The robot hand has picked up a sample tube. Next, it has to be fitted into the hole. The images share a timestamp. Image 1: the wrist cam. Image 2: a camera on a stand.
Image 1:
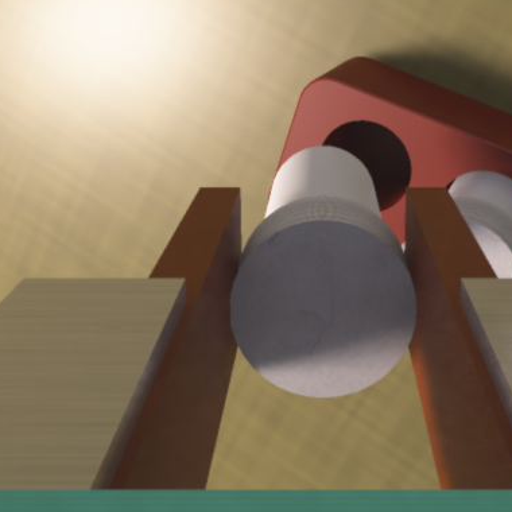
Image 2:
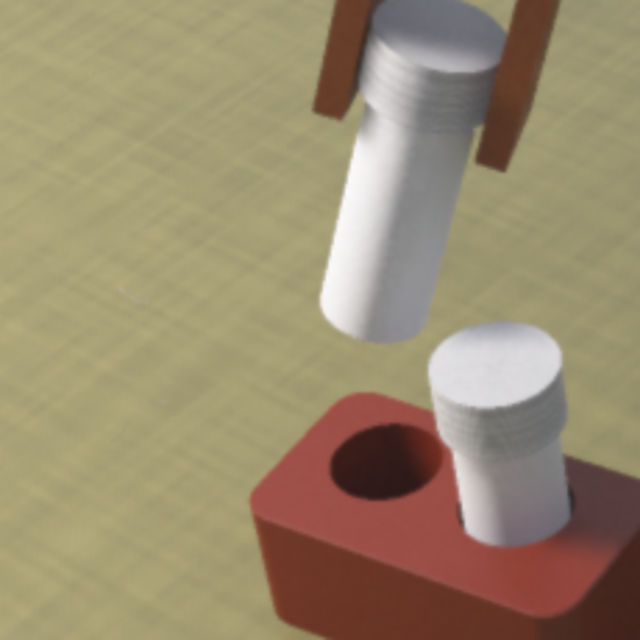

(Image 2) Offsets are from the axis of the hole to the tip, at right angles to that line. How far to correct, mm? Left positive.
3 mm
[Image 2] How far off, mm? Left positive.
-3 mm
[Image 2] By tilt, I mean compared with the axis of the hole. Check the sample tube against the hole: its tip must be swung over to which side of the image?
Right
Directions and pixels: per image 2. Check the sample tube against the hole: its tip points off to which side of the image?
Left
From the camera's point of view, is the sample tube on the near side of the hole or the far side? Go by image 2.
The far side.
